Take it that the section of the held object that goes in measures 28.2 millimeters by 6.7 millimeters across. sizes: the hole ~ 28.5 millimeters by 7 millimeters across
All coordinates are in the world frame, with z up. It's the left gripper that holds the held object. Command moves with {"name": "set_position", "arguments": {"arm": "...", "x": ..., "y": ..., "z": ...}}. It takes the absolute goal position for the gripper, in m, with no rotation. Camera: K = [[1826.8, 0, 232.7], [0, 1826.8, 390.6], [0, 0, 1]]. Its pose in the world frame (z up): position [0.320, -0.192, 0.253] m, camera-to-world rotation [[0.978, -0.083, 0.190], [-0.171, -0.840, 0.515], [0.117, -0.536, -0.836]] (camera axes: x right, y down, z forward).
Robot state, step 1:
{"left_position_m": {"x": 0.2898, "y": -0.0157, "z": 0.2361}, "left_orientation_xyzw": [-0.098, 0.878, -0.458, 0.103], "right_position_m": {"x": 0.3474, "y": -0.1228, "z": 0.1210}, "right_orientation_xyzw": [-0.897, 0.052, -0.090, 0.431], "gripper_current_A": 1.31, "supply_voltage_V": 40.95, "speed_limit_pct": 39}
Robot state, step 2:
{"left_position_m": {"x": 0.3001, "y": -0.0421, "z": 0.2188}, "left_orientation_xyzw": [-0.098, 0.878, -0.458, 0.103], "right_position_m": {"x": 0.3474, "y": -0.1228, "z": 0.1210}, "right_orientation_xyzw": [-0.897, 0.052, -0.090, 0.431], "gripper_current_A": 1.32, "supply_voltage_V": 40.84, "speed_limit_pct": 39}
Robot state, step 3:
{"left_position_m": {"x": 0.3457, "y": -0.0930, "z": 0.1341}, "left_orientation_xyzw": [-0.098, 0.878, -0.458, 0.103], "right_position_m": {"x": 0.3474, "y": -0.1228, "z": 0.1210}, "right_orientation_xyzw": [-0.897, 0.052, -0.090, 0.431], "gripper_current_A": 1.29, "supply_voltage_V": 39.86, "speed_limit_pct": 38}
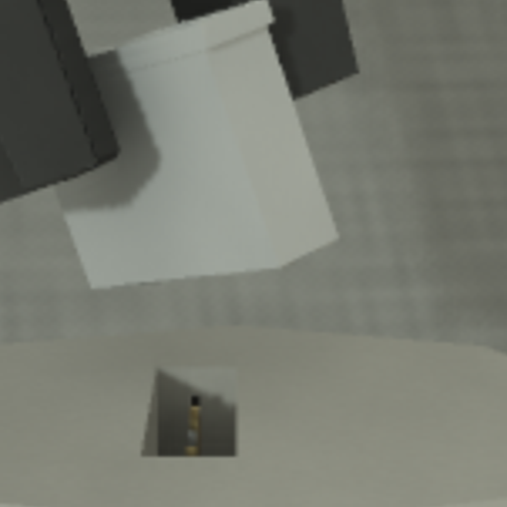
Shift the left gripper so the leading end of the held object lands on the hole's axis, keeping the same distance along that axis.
{"name": "set_position", "arguments": {"arm": "left", "x": 0.3413, "y": -0.1042, "z": 0.1452}}
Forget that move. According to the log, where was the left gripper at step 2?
{"x": 0.3001, "y": -0.0421, "z": 0.2188}
